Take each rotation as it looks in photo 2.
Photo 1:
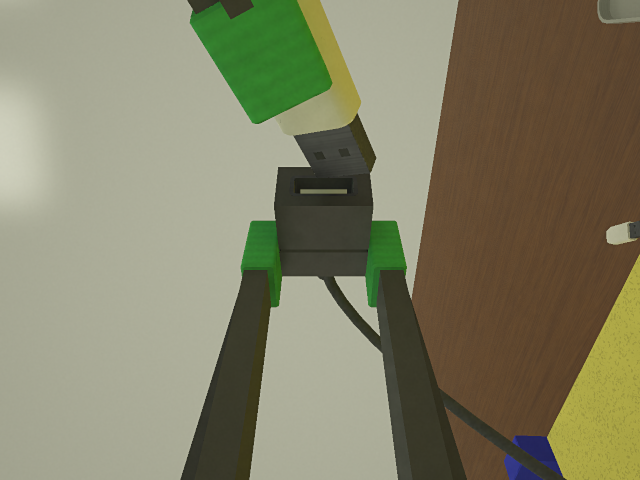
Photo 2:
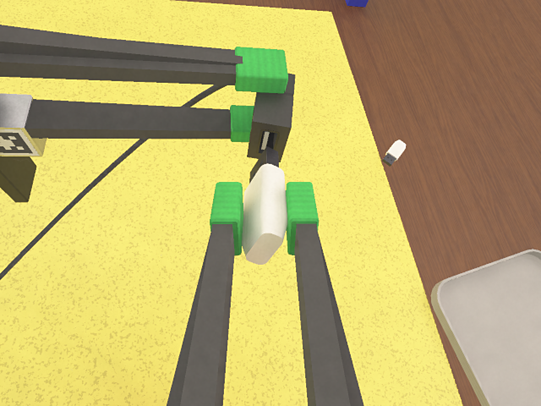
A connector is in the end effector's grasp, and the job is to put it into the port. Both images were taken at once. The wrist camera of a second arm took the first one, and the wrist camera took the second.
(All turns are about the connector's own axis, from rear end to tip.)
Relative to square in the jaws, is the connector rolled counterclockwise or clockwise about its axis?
clockwise

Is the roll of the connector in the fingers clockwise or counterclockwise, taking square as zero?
clockwise
